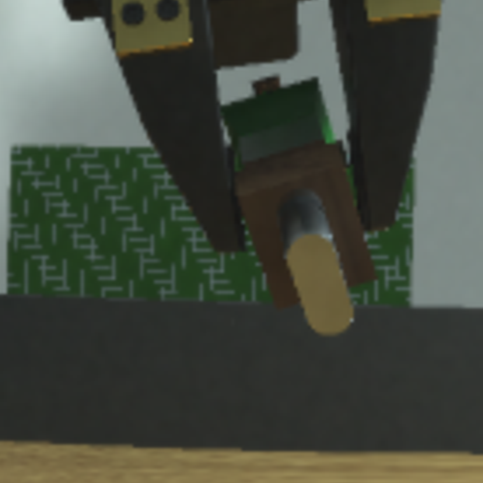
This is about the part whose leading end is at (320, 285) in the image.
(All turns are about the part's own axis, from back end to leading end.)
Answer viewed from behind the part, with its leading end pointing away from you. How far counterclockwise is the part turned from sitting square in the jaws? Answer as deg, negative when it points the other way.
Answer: -9.9

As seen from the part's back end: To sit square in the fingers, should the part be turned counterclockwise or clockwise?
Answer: counterclockwise
